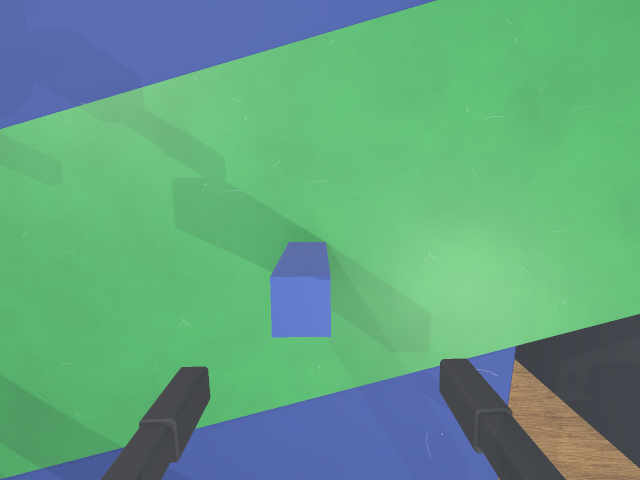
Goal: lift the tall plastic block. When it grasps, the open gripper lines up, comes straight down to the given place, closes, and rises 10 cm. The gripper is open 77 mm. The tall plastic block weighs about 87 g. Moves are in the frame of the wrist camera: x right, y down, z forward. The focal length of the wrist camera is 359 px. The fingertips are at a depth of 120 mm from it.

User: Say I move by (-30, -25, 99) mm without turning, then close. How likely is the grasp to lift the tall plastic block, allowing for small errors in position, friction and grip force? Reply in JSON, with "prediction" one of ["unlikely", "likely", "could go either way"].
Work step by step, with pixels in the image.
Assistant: Open fingertips: (210, 277) and (336, 273)
Their height above the table: 63 mm
Way in: clear.
The fingers overlap it by 46 mm from their tips.
Width at the pads: 37 mm
Once gripped, the pads press on it head-on.
Weight: about 87 g
Center of mass: (305, 278), 5 mm horizontally from the middle of where it's gripped
The pads can hold that.
Answer: {"prediction": "likely"}
